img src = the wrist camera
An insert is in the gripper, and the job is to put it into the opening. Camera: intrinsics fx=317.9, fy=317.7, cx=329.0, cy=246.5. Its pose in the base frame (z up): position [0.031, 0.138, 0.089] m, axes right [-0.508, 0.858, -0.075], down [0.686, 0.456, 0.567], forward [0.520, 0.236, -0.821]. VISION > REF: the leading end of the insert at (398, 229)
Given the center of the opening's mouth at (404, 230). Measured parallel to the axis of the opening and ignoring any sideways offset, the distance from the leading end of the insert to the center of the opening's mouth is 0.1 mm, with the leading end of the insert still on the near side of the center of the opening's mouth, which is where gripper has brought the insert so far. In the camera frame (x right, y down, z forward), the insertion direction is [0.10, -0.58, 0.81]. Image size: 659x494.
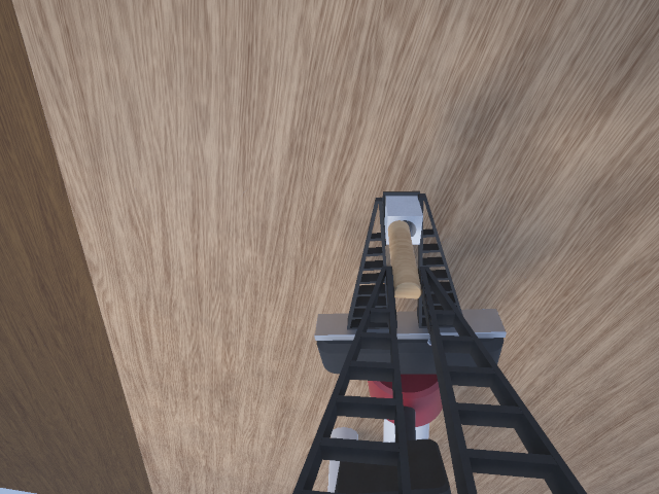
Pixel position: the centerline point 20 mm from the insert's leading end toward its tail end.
(401, 252)
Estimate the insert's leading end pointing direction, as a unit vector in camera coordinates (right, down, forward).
[0.10, -0.58, 0.81]
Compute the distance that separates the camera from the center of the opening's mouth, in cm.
16.4 cm
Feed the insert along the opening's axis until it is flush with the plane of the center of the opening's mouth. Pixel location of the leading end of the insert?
(398, 228)
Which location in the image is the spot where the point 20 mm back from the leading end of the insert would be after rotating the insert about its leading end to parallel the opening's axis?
(401, 252)
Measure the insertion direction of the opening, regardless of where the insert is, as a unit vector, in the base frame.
[-0.02, 0.01, -1.00]
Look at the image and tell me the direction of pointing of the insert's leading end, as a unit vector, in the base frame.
[-0.02, 0.01, -1.00]
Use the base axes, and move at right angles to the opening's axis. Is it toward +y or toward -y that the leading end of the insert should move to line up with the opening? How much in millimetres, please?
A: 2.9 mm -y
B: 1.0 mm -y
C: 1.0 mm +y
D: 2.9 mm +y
D
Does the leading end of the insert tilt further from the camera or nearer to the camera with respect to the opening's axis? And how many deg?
0 degrees
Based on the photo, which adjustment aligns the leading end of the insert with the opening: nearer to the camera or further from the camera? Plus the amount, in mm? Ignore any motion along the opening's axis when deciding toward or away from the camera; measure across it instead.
further, 1.6 mm
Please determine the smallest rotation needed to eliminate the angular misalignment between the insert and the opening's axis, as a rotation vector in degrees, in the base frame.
[0, 0, 0]
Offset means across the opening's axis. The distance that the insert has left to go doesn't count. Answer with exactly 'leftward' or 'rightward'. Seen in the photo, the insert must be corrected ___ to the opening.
rightward
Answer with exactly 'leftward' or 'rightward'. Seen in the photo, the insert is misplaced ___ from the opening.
leftward
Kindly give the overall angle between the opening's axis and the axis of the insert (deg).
0 degrees
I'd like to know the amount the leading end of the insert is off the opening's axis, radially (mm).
3.0 mm
